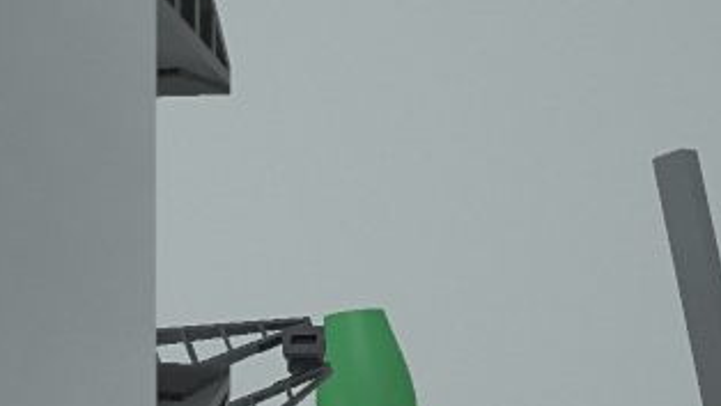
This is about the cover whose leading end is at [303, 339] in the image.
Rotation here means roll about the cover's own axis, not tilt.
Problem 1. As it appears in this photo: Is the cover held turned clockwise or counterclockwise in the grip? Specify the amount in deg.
clockwise, 19 degrees
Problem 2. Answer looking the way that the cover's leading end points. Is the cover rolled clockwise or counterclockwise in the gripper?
counterclockwise
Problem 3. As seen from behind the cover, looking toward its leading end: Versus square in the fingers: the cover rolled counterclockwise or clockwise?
counterclockwise
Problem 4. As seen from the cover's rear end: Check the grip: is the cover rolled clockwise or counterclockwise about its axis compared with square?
counterclockwise
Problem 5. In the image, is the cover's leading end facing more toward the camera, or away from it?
toward
